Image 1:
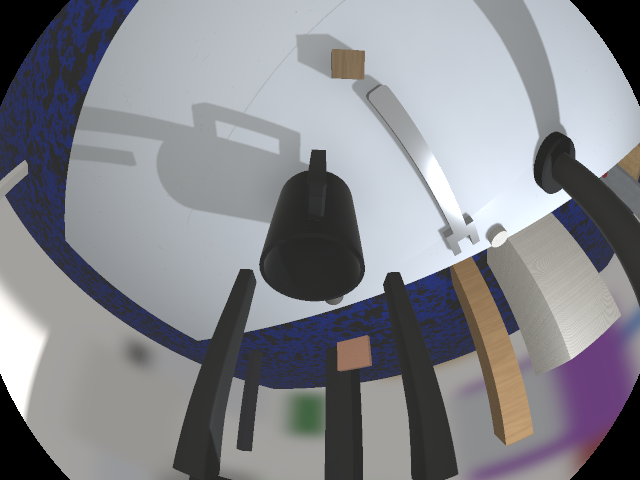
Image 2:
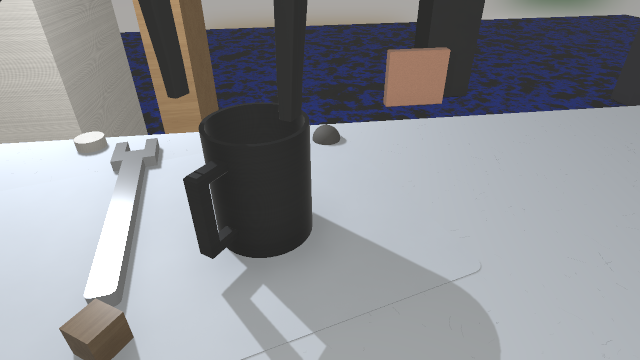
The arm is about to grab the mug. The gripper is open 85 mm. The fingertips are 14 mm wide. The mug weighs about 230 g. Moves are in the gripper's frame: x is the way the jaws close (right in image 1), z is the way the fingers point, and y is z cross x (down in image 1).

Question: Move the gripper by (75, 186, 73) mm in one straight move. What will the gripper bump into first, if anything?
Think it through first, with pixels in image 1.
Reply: Path of the gripper's tip: (319, 278) to (367, 314)
Height above the table: 113 mm to 40 mm
After 51 mm, a finger hits the mug at (291, 297).
Answer: The mug

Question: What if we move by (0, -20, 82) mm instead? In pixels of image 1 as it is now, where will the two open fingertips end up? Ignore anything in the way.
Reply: (273, 187) and (370, 189)

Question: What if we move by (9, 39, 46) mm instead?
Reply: (283, 263) and (375, 265)

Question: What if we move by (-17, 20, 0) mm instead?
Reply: (238, 291) and (355, 296)

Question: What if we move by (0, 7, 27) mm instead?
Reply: (264, 254) and (376, 256)
